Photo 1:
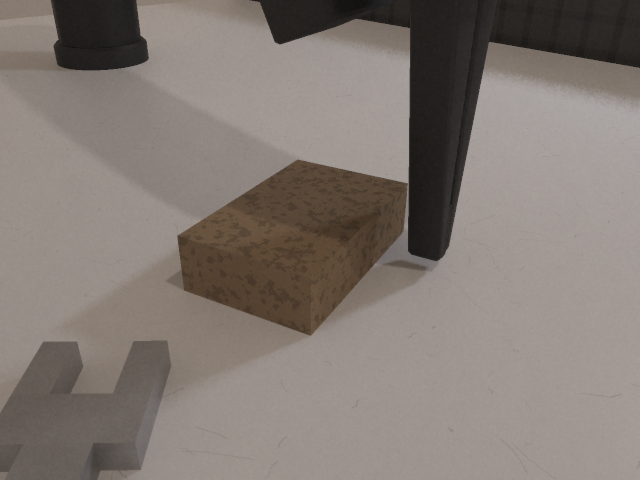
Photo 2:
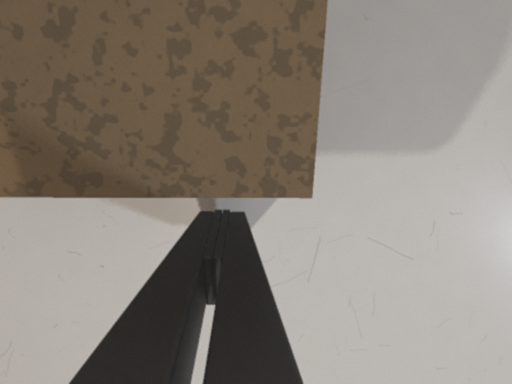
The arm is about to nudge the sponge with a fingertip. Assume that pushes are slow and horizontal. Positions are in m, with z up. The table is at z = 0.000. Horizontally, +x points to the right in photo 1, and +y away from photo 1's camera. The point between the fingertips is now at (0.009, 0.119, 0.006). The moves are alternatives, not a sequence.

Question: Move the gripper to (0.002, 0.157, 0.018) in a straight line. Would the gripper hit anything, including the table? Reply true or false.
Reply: true

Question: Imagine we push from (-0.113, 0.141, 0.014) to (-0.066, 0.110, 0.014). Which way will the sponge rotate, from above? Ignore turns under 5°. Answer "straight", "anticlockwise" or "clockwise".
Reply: anticlockwise

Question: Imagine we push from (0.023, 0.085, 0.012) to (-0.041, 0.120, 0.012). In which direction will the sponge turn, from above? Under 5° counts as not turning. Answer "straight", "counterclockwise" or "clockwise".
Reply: straight
